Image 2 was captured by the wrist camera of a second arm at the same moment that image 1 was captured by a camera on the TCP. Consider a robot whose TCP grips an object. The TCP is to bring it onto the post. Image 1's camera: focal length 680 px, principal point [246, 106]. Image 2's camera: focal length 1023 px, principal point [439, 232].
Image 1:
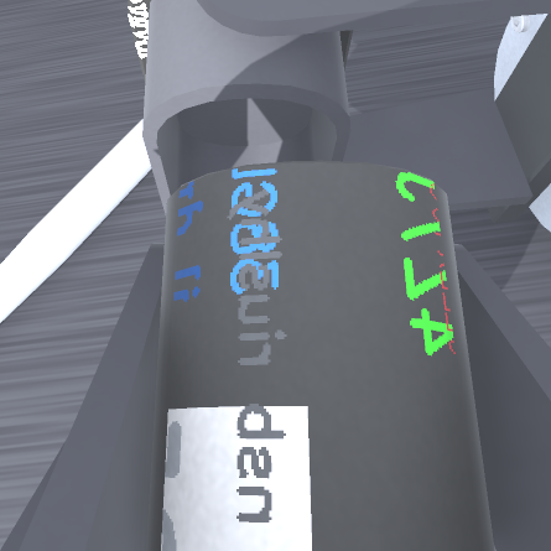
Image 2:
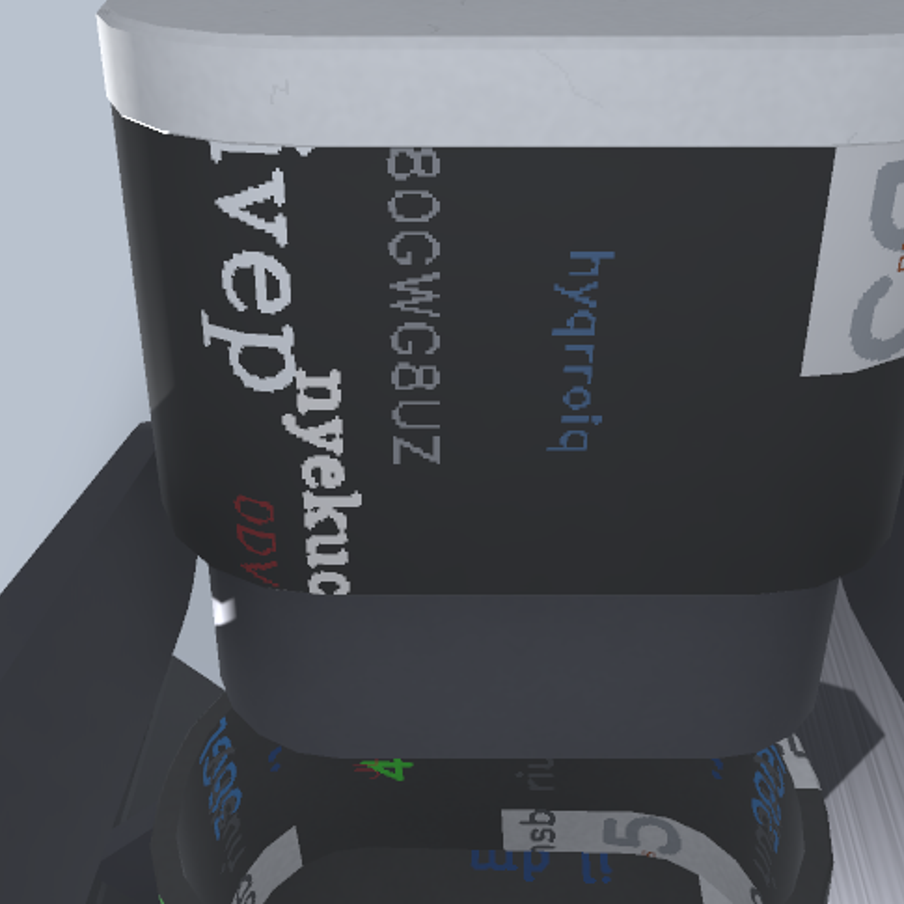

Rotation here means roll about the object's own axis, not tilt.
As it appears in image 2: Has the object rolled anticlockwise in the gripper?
No
